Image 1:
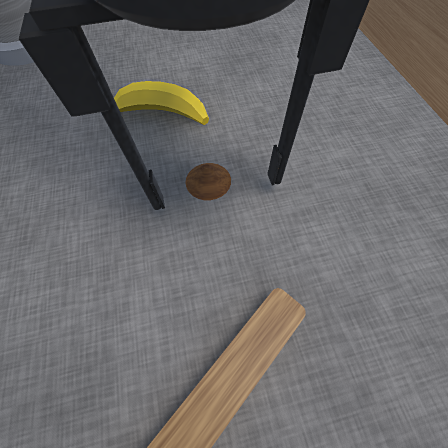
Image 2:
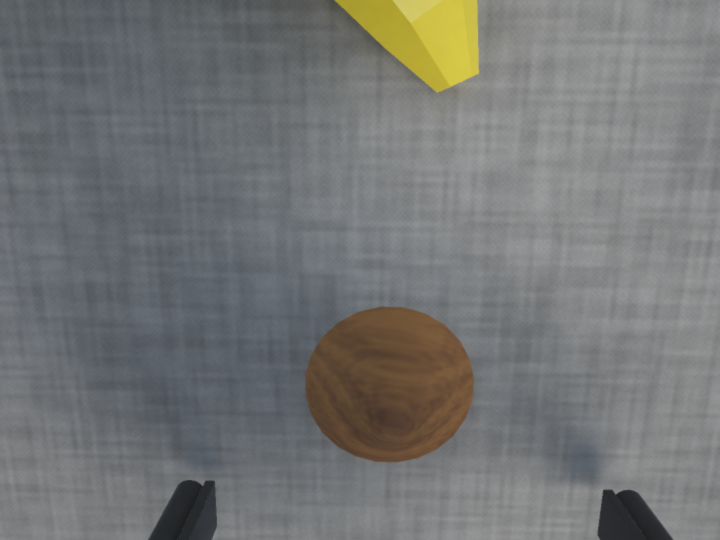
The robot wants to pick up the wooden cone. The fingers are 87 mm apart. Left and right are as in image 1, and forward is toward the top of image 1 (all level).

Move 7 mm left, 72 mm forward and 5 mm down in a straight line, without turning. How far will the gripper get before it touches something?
All the way
